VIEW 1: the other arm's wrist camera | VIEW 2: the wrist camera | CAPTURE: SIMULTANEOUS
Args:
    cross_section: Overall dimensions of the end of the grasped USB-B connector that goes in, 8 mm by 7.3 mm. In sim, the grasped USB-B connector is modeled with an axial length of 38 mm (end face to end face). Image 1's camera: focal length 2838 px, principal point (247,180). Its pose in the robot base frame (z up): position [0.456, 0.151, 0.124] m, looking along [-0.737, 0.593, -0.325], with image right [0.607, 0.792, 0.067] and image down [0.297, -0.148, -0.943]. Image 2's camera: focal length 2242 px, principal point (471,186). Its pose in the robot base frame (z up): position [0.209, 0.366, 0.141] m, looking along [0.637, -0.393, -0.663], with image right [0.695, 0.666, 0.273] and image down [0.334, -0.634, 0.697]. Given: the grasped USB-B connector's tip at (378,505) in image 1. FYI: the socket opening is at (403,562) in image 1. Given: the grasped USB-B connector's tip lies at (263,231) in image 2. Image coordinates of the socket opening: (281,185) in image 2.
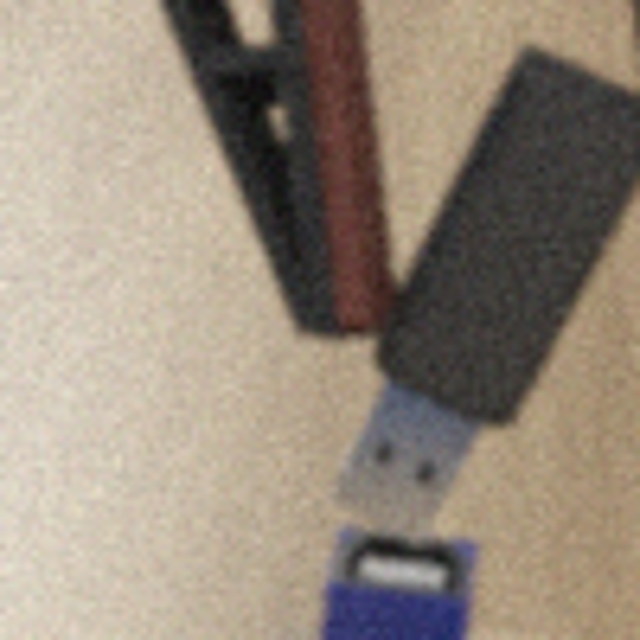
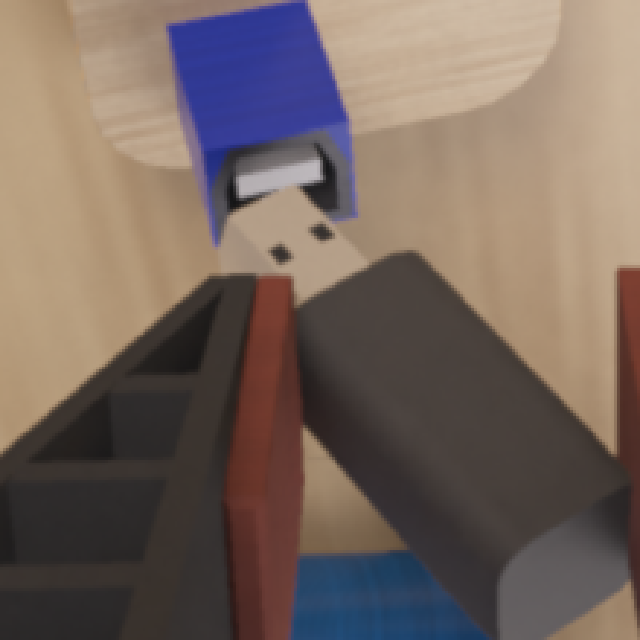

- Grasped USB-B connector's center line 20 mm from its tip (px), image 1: (488,291)
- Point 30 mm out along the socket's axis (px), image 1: (436,204)
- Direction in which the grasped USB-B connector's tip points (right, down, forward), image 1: [-0.40, 0.85, 0.33]
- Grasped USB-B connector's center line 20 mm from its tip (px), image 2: (417,400)
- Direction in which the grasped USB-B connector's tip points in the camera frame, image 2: [-0.59, -0.57, 0.57]
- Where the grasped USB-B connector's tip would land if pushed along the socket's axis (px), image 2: (250,189)
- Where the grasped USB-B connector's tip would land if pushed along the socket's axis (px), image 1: (374,556)
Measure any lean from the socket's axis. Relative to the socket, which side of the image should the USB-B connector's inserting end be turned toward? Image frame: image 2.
Right
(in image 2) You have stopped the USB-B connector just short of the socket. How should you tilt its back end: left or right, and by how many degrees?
Left, 20°
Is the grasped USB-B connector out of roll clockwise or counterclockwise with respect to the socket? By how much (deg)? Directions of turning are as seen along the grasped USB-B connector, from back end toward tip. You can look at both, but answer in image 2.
0°
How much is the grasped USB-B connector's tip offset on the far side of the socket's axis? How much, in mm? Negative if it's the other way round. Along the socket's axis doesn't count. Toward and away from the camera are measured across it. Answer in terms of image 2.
-0.6
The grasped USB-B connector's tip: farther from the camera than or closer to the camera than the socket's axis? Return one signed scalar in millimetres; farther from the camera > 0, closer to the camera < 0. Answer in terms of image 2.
-0.6
